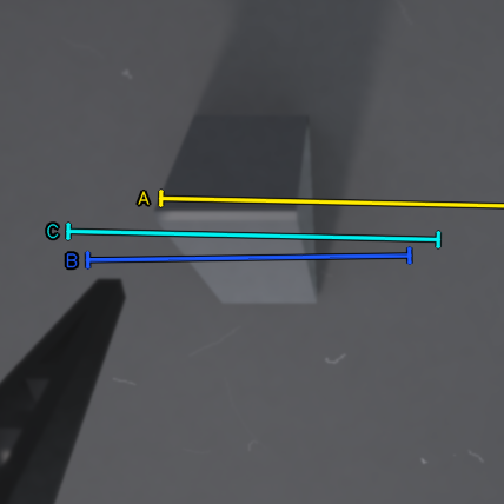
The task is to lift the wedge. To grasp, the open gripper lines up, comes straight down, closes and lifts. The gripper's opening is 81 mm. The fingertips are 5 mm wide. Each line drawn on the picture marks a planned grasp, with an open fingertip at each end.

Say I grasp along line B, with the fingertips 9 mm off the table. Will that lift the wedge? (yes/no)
yes
